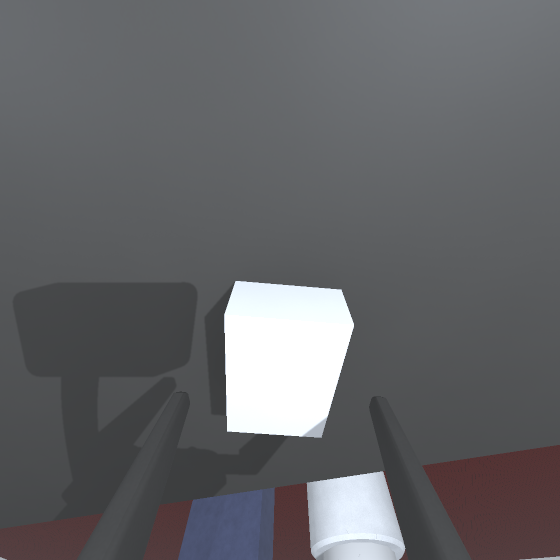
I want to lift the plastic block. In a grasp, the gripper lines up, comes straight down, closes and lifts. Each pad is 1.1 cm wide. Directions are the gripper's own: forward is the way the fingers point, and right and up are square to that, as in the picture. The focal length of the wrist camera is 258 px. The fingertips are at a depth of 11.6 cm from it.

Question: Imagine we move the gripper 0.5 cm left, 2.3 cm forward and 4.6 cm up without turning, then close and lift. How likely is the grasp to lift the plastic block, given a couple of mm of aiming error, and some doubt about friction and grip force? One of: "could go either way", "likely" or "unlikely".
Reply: unlikely
